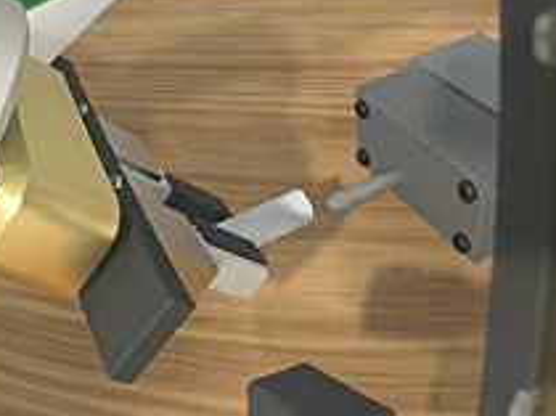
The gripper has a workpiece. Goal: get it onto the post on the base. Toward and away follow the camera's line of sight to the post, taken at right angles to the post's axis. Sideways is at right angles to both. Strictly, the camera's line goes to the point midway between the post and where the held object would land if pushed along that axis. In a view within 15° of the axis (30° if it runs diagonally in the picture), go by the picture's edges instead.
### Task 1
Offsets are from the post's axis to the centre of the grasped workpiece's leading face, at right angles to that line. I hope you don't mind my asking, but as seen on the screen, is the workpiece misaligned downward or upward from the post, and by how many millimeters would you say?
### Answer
Upward, 4 mm
